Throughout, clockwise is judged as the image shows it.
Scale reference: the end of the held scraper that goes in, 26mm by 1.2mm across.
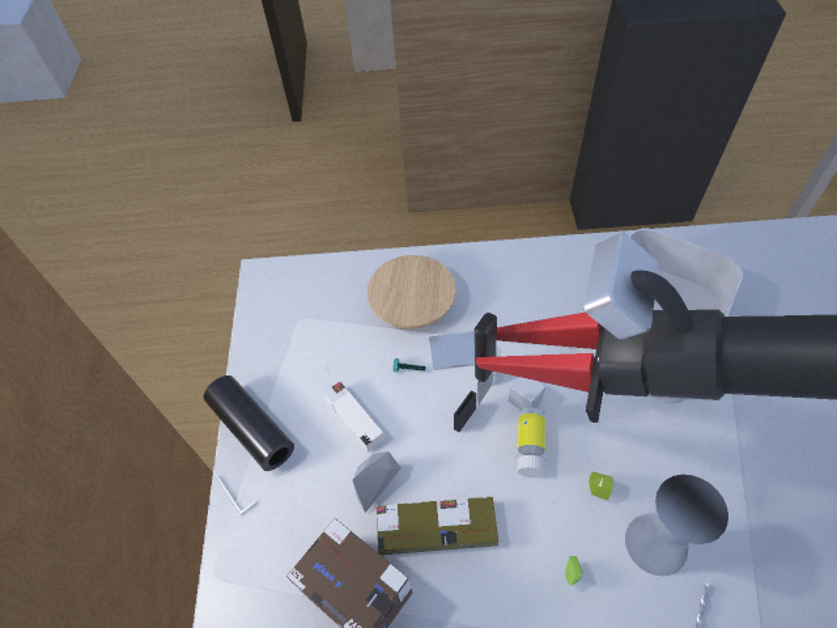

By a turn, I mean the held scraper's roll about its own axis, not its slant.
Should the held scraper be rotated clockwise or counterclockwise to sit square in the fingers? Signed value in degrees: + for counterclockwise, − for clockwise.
16
